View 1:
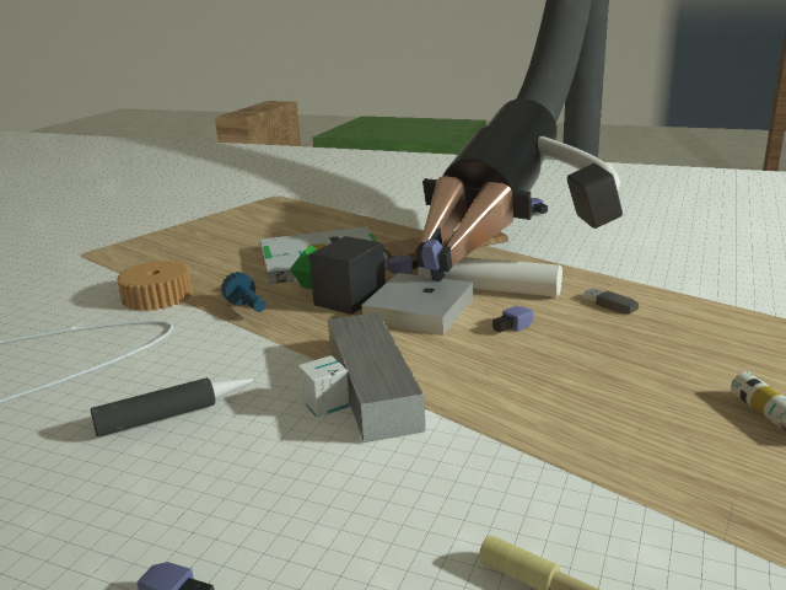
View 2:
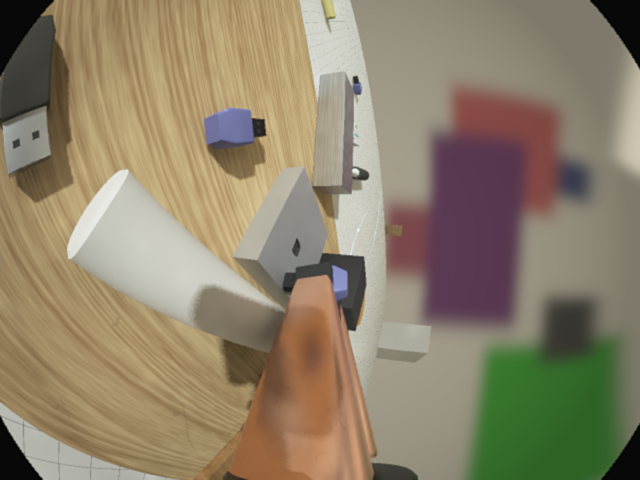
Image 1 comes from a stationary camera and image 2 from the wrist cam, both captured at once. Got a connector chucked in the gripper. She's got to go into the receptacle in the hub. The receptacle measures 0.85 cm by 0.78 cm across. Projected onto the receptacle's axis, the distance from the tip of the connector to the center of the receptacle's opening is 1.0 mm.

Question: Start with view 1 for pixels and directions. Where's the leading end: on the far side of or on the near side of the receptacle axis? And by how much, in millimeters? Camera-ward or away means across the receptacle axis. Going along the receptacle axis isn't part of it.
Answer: Far side, 19.5 mm

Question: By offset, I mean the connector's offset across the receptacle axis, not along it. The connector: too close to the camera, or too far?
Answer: Too far

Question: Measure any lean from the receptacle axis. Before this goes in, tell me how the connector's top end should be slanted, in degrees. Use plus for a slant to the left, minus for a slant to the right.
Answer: -11°

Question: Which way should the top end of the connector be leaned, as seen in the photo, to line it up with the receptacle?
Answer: Right

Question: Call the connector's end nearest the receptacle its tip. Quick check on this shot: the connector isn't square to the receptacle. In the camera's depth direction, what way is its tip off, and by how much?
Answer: Away from the camera, 8°

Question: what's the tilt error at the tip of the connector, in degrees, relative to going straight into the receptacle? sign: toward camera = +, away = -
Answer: -8°
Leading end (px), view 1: [438, 278]
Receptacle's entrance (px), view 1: [428, 290]
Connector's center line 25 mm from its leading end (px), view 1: [431, 249]
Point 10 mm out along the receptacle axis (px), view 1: [427, 277]
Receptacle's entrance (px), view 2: [296, 248]
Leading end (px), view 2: [285, 283]
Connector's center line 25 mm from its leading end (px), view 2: [337, 284]
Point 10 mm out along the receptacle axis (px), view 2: [314, 249]
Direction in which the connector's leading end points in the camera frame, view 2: [-0.99, 0.02, 0.14]
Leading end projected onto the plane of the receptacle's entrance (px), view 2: [283, 283]
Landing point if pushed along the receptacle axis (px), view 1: [438, 279]
